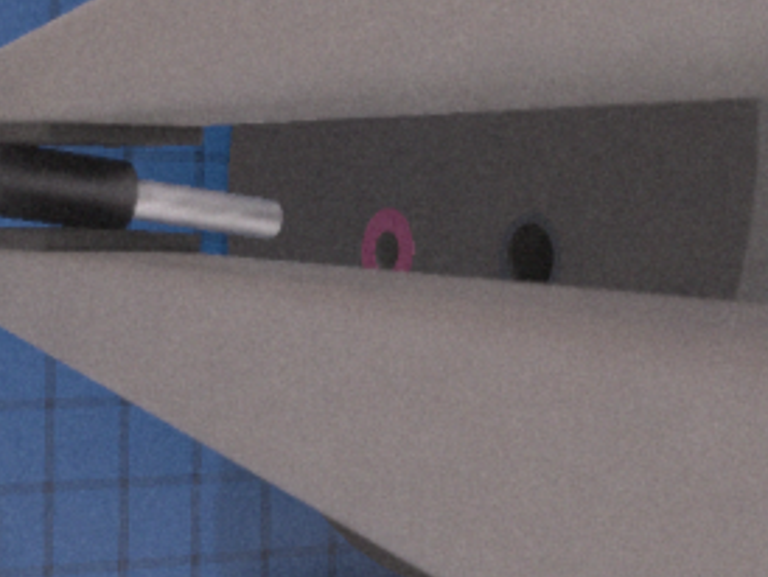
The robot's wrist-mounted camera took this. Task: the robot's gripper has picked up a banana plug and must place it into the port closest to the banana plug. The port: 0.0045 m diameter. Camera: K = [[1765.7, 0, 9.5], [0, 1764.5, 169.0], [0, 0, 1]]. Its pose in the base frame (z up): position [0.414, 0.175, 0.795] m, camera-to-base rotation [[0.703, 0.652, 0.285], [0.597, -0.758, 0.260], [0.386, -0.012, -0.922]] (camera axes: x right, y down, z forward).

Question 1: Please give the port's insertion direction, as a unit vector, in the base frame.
[0.80, 0.59, 0.00]
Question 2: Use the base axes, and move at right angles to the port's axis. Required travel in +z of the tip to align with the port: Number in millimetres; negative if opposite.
-4
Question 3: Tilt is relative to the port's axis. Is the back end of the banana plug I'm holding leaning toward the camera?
Yes.
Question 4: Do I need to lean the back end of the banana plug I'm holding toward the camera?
No.
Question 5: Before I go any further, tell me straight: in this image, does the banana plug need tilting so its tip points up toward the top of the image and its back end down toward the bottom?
Yes
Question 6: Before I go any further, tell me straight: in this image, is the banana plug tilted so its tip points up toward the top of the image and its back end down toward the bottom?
No
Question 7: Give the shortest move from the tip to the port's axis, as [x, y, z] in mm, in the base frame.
[1.4, -1.9, -4.1]
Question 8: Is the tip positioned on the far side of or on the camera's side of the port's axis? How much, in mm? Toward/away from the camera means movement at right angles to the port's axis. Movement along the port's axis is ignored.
camera's side, 4 mm
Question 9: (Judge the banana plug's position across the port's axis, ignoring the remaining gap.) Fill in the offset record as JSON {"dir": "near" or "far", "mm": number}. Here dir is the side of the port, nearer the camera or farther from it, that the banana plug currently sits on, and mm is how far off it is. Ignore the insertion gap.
{"dir": "near", "mm": 4}
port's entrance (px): (387, 251)
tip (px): (275, 220)
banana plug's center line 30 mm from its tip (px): (8, 180)
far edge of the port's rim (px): (374, 250)
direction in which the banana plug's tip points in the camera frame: [0.90, 0.14, 0.42]
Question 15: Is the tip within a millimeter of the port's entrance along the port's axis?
no
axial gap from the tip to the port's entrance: 16 mm
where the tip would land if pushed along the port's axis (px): (410, 230)
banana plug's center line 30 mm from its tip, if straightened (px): (0, 200)
